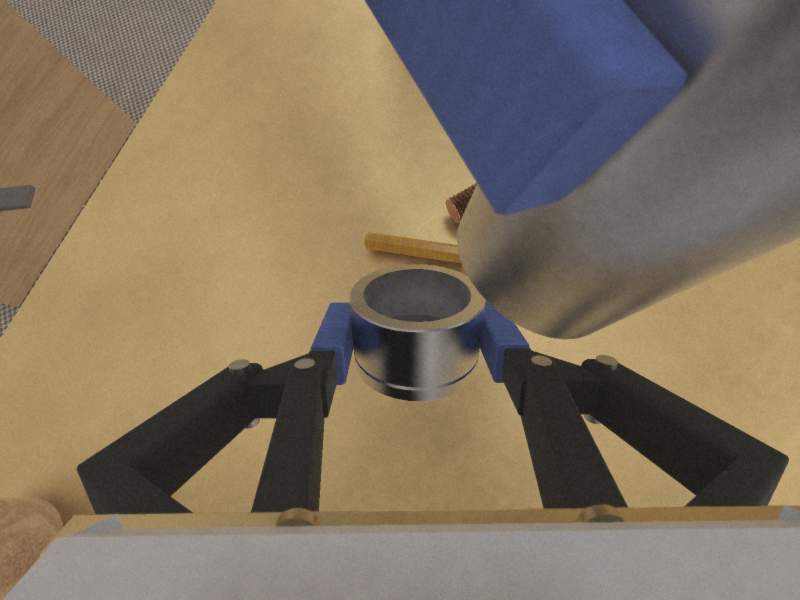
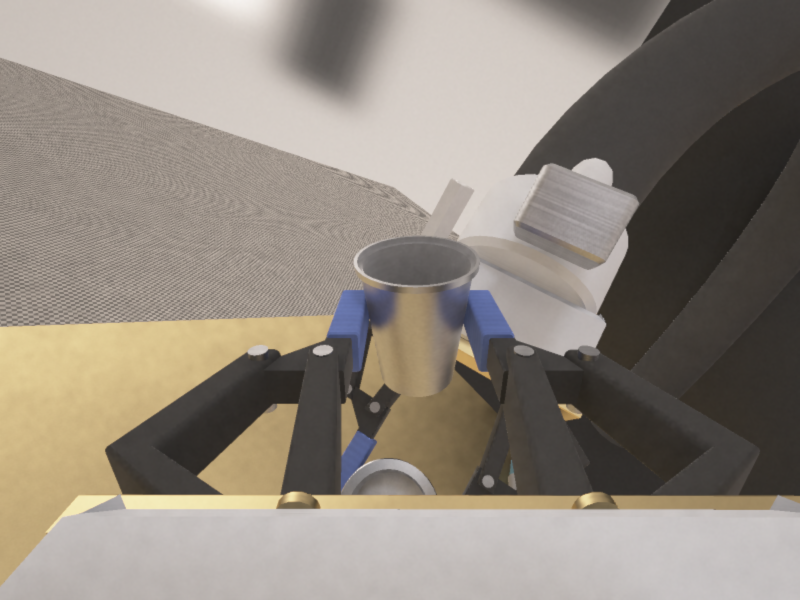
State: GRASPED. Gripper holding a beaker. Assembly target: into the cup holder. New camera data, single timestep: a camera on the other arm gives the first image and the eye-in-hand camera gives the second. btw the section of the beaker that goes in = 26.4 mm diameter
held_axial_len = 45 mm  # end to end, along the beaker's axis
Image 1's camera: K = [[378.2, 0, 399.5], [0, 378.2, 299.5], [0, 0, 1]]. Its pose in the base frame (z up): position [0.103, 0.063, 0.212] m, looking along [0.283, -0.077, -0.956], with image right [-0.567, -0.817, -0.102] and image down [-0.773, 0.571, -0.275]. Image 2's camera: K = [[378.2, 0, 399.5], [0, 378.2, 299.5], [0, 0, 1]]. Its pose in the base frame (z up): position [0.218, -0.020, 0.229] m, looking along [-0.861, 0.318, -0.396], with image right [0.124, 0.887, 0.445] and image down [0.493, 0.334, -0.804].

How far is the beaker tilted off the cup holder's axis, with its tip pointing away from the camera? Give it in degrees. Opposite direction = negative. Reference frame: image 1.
24

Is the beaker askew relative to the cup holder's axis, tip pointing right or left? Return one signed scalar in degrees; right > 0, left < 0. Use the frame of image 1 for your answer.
-22

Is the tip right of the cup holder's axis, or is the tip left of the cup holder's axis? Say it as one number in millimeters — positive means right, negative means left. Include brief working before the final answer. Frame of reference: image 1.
Tip at (535, 261), cup holder at (417, 292)
Gap along the axis ≈ 30.5 mm
Pushed straight in, it lands at (508, 405)
Its miss has a component of 95.5 px right
Scale that way ≈ 4.1 px/mm
Offset = 95.5 / 4.1 = 23.3 mm
Answer: 23.3

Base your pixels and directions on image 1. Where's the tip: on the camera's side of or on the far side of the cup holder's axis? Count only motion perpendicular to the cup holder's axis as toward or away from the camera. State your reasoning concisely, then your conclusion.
Tip at (535, 261), cup holder at (417, 292)
Gap along the axis ≈ 30.5 mm
Pushed straight in, it lands at (508, 405)
Its miss has a component of 99.8 px towards the camera
Scale that way ≈ 2.36 px/mm
Offset = 99.8 / 2.36 = 42.3 mm
Answer: camera's side
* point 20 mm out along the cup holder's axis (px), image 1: (418, 227)
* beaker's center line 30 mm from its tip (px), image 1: (729, 63)
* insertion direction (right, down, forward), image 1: [0.01, 0.86, 0.50]
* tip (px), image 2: (417, 371)
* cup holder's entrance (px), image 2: (388, 514)
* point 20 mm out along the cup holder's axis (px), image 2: (385, 516)
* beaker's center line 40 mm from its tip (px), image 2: (416, 273)
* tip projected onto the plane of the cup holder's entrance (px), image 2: (415, 392)
